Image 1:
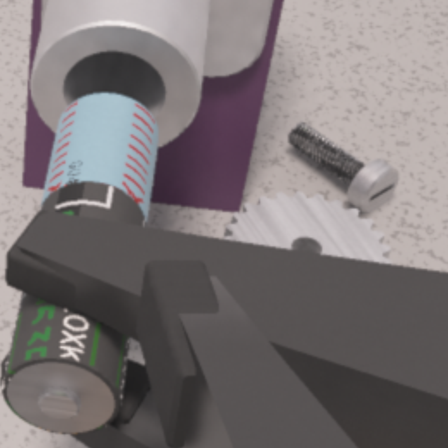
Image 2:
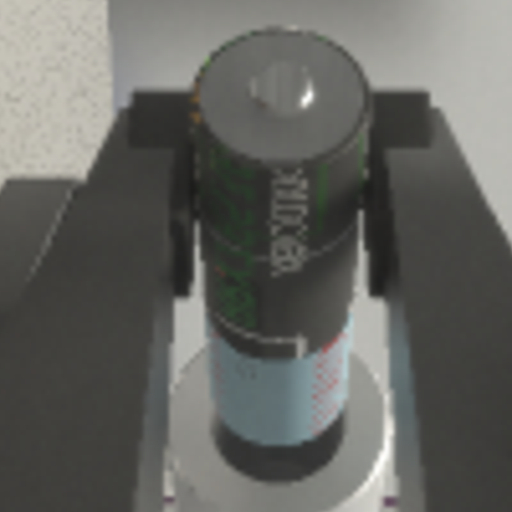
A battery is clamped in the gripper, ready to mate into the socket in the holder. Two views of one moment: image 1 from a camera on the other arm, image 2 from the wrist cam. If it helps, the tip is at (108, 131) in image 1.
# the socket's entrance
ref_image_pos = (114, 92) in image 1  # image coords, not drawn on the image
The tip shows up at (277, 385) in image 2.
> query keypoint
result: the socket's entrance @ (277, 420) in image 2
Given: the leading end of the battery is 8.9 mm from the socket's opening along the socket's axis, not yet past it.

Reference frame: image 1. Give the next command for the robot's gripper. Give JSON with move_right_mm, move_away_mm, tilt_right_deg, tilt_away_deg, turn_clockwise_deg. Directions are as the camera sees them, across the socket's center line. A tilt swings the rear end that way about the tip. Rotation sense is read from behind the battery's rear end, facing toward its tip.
{"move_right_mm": -0.1, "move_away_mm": 0.0, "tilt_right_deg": 1, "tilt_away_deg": 0, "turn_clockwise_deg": 0}
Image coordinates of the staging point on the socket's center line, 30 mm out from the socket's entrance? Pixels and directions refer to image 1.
(90, 233)
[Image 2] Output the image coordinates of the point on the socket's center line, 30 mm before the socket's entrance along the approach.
(277, 283)
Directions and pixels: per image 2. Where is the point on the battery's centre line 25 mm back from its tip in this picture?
(279, 261)
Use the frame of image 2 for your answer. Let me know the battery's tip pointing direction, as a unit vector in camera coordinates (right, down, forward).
[-0.01, 0.60, 0.80]
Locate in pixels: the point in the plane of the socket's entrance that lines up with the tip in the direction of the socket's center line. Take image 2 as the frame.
(277, 421)
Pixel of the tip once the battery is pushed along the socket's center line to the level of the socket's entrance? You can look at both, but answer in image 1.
(114, 92)
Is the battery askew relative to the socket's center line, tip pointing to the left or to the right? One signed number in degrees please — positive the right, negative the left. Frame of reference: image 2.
0
